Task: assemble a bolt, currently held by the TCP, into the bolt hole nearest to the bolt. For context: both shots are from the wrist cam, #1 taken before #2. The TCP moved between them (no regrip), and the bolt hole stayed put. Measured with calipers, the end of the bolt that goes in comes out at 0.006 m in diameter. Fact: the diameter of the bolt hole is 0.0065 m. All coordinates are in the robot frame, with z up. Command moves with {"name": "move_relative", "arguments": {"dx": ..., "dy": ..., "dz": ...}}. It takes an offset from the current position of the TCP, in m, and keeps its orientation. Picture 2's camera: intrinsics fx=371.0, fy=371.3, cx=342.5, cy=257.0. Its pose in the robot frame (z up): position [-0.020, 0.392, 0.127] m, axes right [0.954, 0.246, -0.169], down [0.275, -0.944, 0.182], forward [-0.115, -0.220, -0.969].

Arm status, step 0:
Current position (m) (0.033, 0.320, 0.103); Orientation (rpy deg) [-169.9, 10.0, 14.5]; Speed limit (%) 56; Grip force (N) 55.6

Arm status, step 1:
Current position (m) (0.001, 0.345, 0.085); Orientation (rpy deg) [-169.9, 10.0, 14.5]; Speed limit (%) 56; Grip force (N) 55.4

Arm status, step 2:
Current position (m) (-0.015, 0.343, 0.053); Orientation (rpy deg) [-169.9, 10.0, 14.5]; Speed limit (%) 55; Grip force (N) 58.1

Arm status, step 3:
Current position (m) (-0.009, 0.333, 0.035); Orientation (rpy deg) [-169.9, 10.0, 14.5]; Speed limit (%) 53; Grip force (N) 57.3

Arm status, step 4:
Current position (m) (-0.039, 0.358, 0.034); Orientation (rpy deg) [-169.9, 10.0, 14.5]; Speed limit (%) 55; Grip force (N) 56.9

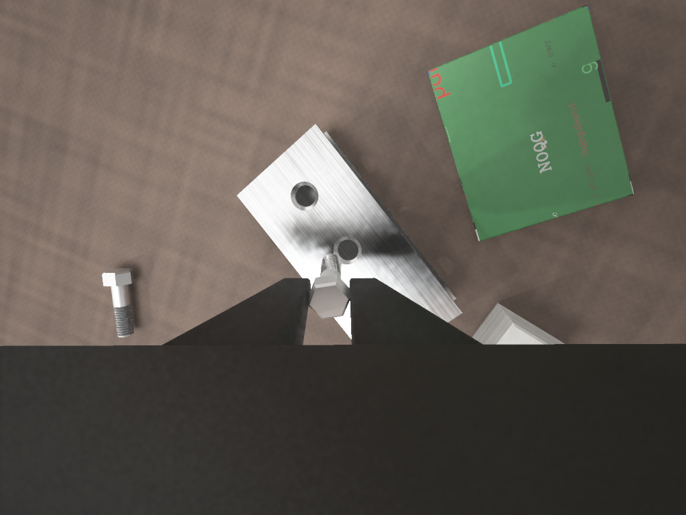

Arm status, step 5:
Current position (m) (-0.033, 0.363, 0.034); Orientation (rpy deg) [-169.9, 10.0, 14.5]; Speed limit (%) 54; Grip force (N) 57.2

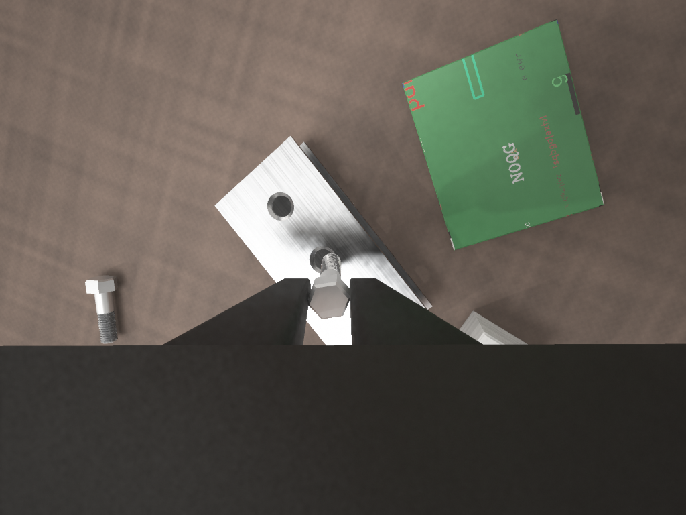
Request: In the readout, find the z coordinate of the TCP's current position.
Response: 0.034 m
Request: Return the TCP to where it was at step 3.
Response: {"name": "move_relative", "arguments": {"dx": 0.024, "dy": -0.030, "dz": 0.001}}
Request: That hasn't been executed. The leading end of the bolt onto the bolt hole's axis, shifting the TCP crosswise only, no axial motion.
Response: {"name": "move_relative", "arguments": {"dx": -0.003, "dy": -0.001, "dz": 0.000}}
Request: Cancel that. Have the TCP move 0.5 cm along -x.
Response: {"name": "move_relative", "arguments": {"dx": -0.005, "dy": 0.000, "dz": 0.000}}
